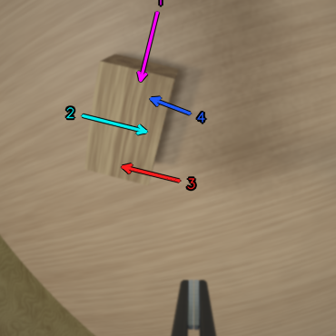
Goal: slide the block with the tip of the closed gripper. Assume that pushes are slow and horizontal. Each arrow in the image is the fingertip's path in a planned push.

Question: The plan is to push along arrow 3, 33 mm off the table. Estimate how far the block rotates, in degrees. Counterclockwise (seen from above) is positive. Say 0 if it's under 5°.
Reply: -25
